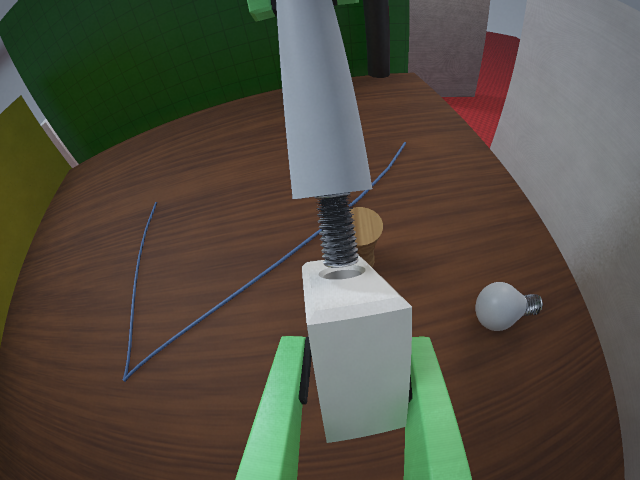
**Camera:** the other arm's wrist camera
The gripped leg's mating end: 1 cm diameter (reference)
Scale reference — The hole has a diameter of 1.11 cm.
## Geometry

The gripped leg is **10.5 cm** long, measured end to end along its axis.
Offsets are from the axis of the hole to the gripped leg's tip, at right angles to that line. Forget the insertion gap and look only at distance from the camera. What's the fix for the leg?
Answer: Move it away from the camera.
